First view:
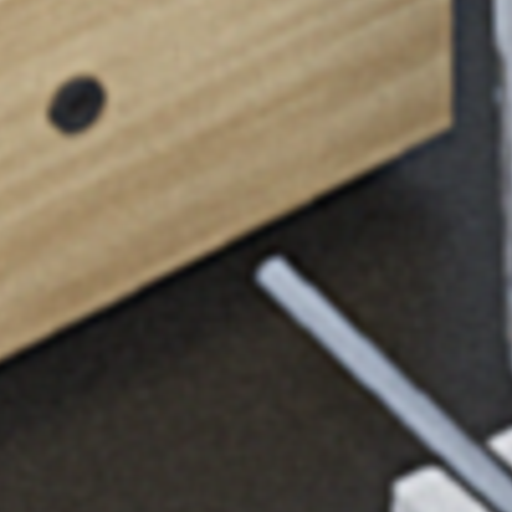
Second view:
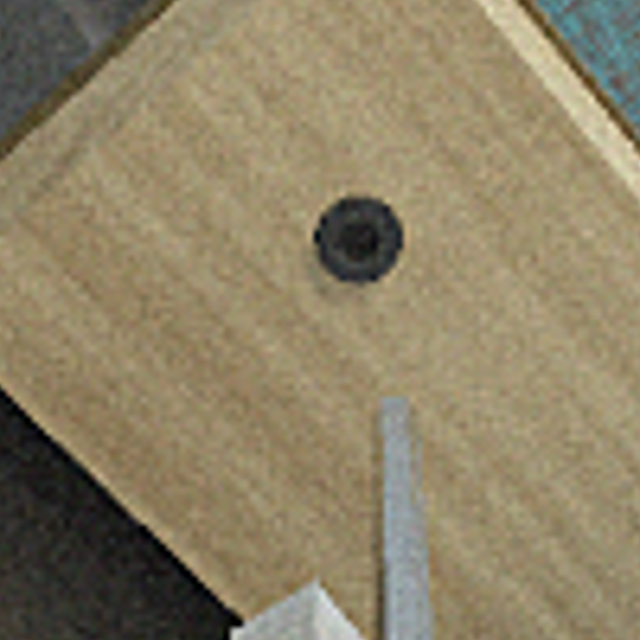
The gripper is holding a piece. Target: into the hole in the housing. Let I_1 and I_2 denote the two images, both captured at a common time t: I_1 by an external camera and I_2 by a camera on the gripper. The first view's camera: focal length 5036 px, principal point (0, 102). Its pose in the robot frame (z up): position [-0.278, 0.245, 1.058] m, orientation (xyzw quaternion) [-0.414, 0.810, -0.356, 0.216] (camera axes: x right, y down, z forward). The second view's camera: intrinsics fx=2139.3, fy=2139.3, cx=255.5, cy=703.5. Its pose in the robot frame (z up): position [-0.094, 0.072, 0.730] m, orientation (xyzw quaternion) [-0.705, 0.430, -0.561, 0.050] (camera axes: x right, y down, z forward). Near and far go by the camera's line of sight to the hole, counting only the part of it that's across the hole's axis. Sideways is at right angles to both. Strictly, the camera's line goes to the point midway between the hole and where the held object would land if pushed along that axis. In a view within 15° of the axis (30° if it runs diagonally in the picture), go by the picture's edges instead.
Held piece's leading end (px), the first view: (269, 271)
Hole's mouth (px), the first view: (80, 108)
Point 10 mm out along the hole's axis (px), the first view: (133, 155)
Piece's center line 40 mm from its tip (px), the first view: (506, 497)
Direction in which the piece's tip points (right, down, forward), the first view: [-0.56, -0.55, 0.61]
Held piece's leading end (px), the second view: (395, 414)
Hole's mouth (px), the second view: (359, 243)
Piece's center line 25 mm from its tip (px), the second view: (402, 610)
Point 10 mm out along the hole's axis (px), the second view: (364, 290)
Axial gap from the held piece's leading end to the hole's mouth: 36 mm
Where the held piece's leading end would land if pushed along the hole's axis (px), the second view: (371, 225)
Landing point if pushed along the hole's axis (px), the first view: (76, 97)

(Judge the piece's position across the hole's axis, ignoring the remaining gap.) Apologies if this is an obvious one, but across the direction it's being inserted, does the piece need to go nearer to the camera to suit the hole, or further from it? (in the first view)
further

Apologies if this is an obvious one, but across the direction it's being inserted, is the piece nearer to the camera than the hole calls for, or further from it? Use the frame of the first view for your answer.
nearer

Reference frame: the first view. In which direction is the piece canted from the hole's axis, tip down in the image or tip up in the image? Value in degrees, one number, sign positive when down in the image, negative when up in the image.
-2

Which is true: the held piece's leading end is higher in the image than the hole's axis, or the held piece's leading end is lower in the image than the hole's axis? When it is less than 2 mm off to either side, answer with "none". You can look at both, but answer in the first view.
none

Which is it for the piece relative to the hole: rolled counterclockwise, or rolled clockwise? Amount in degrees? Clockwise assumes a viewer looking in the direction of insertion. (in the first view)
Can't tell exactly from this view: probably between 14 degrees clockwise and 24 degrees counterclockwise. I'd look again from closer, or from another side.
